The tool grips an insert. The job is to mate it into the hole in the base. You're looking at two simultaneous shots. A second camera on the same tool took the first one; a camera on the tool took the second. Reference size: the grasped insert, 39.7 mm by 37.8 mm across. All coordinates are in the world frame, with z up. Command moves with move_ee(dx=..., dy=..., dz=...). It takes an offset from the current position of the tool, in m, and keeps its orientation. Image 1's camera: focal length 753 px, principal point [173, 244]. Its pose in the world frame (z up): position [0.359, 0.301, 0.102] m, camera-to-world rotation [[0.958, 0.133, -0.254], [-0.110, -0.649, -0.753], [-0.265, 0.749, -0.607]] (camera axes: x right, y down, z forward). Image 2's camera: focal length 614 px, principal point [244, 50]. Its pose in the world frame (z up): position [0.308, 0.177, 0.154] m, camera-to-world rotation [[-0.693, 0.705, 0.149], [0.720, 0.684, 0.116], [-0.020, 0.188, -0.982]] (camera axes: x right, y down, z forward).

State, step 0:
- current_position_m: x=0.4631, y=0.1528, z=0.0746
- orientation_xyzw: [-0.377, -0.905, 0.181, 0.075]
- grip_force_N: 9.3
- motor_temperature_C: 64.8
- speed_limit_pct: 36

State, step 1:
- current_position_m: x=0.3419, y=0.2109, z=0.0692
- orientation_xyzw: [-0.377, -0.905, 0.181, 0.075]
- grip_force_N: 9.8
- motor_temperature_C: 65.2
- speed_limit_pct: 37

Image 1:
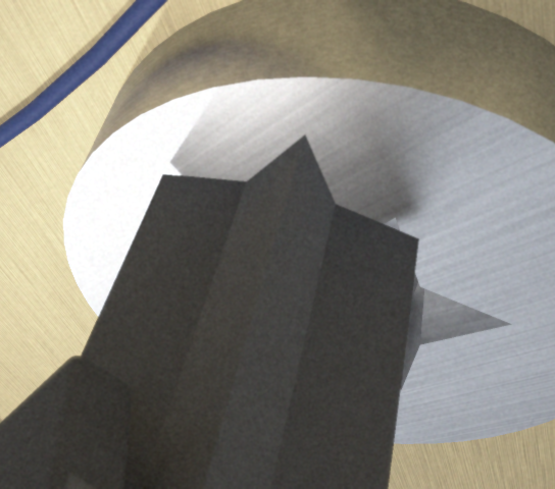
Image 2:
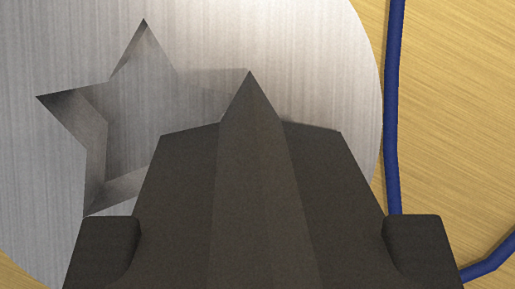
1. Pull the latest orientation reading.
[-0.377, -0.905, 0.181, 0.075]
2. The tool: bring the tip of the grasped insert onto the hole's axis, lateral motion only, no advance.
move_ee(dx=0.0121, dy=-0.0211, dz=0.0000)
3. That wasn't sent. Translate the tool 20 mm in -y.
move_ee(dx=0.0000, dy=-0.0200, dz=0.0000)
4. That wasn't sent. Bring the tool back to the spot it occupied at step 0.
move_ee(dx=0.1212, dy=-0.0581, dz=0.0054)
